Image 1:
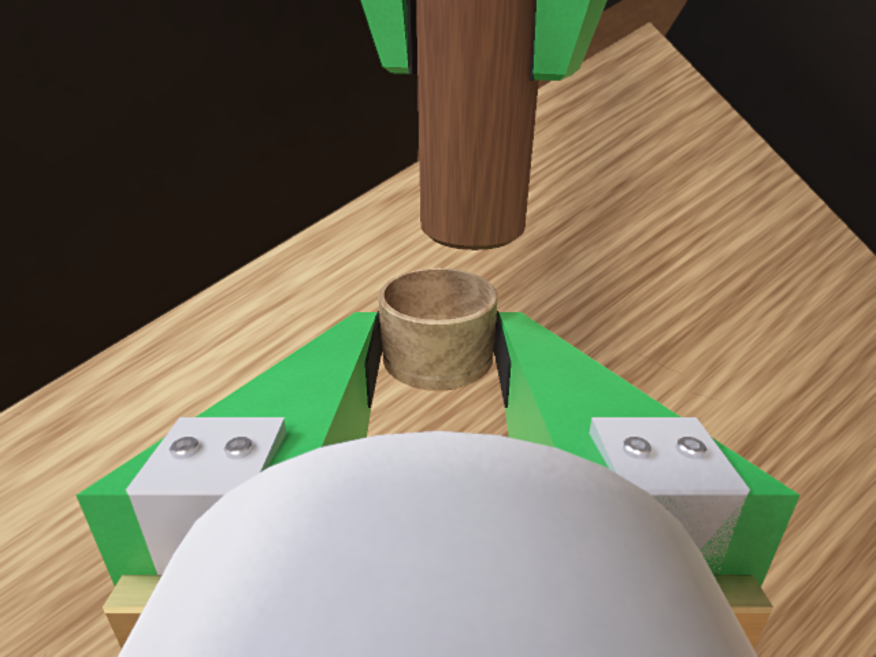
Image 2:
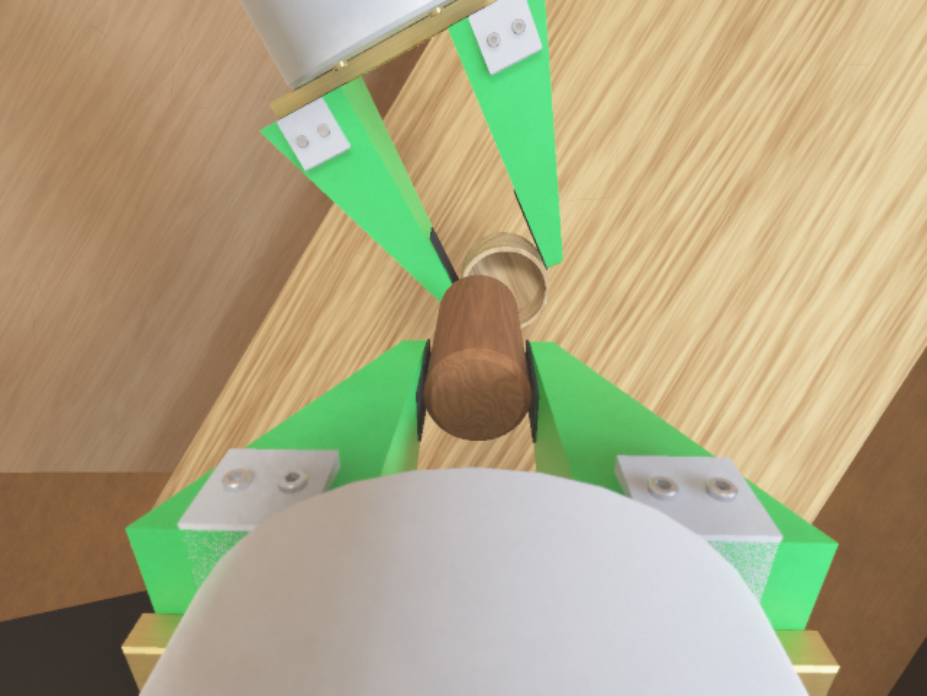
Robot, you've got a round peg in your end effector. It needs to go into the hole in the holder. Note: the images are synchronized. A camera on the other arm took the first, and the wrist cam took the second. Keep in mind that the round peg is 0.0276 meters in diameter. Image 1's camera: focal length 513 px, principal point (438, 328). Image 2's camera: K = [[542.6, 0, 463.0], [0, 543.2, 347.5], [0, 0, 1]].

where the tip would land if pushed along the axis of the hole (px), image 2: (478, 290)
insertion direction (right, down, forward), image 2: [0.03, -0.43, 0.90]
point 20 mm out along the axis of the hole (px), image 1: (437, 228)
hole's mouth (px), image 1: (437, 292)
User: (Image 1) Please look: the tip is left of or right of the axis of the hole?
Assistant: right
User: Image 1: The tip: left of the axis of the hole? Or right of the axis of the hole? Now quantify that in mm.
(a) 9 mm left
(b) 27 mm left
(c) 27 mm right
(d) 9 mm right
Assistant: d
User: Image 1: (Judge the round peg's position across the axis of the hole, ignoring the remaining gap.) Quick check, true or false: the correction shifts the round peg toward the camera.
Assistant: False
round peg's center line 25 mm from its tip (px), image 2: (478, 339)
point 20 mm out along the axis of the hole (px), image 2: (506, 310)
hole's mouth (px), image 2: (504, 291)
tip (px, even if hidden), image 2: (478, 310)
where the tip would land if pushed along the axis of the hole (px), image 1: (469, 299)
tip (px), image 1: (472, 232)
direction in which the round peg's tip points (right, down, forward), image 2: [0.03, -0.43, 0.90]
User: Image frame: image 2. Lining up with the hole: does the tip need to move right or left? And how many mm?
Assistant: right, 10 mm
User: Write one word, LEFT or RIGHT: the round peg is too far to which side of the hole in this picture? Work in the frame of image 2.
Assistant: LEFT
